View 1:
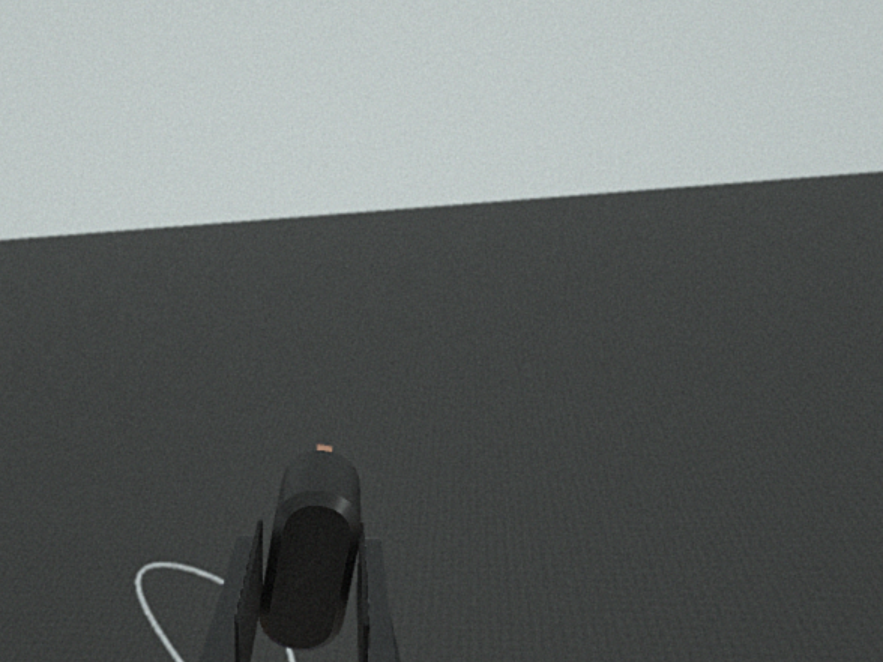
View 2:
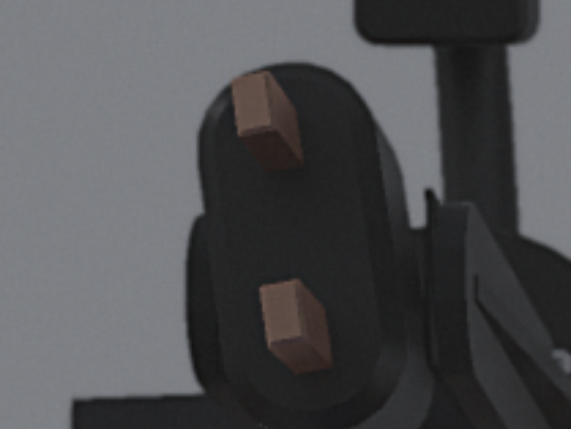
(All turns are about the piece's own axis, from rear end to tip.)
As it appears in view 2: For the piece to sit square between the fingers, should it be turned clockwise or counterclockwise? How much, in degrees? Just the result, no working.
8° clockwise
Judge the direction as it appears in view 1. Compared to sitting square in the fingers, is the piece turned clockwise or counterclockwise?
clockwise
